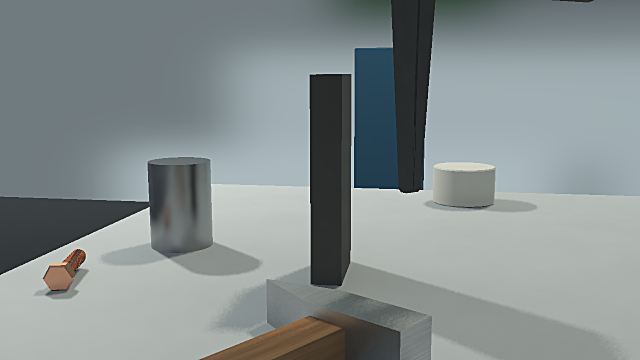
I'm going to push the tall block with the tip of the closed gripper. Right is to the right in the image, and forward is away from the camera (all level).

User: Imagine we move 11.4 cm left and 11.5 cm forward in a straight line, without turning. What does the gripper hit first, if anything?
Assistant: The tall block
